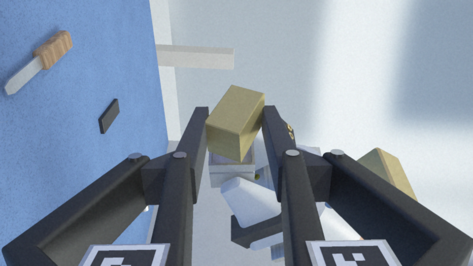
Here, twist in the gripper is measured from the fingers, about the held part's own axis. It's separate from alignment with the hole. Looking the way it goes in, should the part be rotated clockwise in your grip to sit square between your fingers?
No
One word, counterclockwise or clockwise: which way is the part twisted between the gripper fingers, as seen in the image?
clockwise
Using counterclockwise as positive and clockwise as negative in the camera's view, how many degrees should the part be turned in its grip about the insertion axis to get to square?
+26.1°
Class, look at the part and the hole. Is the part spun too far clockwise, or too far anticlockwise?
clockwise
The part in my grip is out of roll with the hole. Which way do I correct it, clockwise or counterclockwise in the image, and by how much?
Counterclockwise, by 26.1°.
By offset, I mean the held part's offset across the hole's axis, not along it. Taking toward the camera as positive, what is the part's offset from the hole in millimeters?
9 mm
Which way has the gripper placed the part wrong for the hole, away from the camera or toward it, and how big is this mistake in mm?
Toward the camera, 9 mm.
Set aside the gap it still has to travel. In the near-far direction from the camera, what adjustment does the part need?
Move it farther from the camera.
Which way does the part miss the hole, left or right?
right
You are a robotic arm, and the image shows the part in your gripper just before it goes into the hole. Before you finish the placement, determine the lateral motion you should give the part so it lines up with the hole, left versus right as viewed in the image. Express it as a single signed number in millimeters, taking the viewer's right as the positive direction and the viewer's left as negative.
-3 mm
